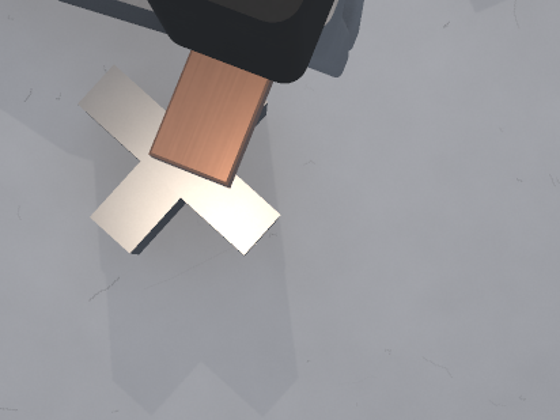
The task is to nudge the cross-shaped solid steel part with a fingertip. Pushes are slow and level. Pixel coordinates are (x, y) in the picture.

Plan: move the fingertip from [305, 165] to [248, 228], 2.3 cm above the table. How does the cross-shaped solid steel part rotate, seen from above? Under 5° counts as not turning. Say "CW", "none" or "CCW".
CW
